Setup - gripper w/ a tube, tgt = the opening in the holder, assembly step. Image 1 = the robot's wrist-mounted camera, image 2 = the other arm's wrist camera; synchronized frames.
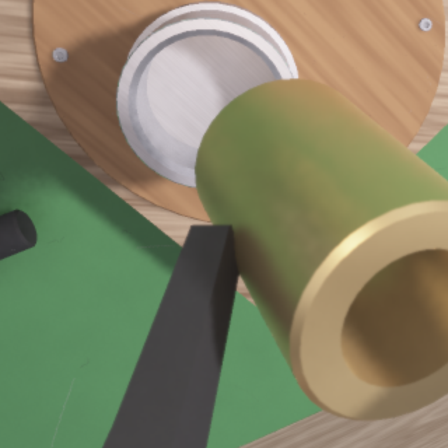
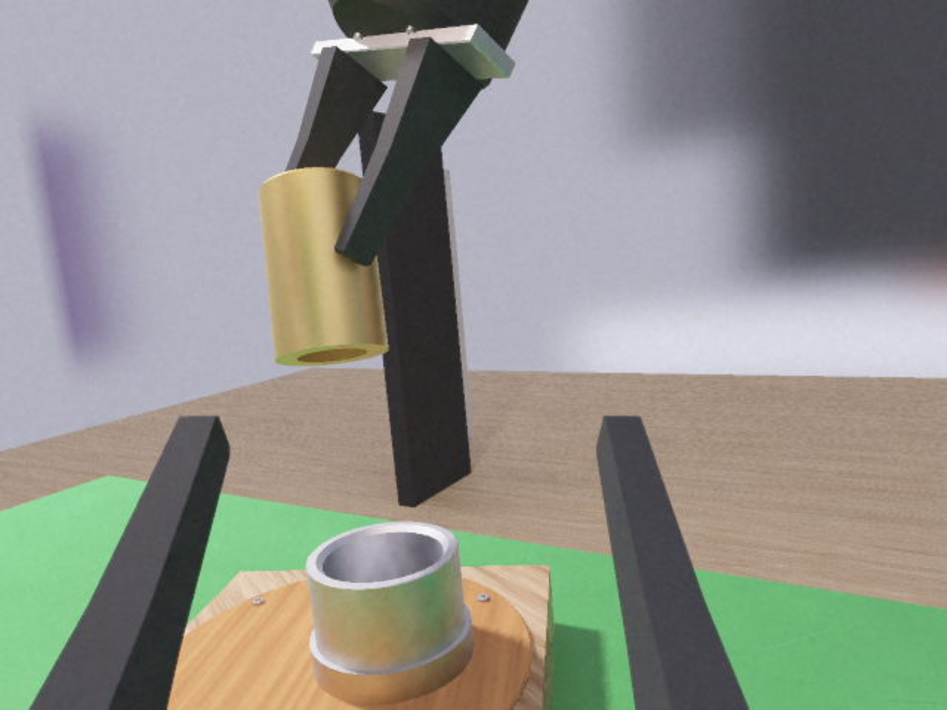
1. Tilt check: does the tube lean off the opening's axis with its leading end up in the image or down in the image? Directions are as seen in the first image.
up

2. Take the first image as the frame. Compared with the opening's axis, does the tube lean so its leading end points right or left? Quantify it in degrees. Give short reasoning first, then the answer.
Leading end at (286, 164)
50 mm back along its center line: (384, 282)
If it were straight, that would be at (303, 254)
The difference has a component of 81.5 px right
At about 6.31 px/mm, that's 81.5 / 6.31 = 12.9 mm
Its tail end leans asin(12.9 / 50) = 15° that way, so its leading end points left
Final answer: left, 15°
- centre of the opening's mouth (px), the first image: (210, 106)
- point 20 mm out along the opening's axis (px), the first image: (206, 121)
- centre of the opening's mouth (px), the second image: (382, 551)
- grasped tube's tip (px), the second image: (332, 355)
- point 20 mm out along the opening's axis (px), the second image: (376, 495)
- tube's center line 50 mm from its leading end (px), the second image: (317, 218)
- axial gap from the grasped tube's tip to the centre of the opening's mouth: 66.6 mm
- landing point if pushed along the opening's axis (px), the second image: (354, 536)
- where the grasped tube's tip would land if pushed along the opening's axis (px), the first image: (275, 103)

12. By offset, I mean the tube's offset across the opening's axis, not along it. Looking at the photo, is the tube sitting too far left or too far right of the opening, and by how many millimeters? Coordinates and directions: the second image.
Too far left, 9.2 mm

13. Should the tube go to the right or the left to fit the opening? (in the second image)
It should go to the right.

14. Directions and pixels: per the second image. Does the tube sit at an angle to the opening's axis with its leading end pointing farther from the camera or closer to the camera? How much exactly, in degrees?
closer, 17°

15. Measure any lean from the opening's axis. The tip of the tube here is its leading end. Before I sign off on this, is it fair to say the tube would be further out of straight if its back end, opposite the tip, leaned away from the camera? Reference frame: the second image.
Yes
